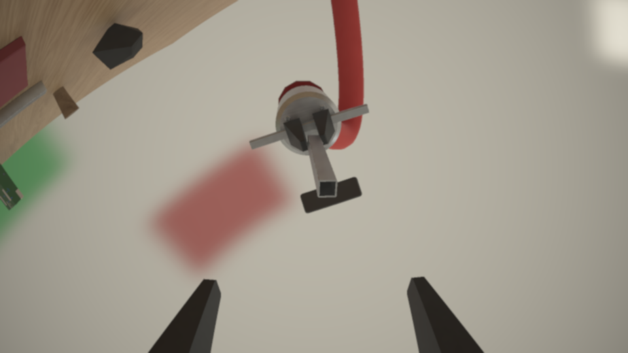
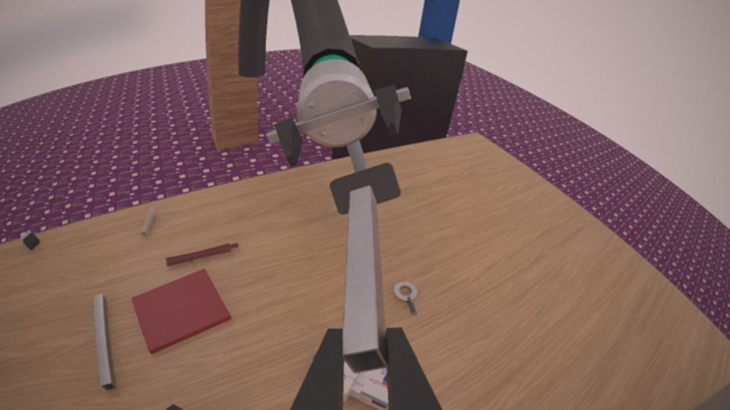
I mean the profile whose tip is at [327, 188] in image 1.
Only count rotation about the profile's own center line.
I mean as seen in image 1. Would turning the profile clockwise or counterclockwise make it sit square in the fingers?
counterclockwise
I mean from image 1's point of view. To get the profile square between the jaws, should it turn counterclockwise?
yes
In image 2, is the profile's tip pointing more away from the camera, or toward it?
away
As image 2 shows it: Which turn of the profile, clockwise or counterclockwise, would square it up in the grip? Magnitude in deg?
clockwise, 18.6 deg
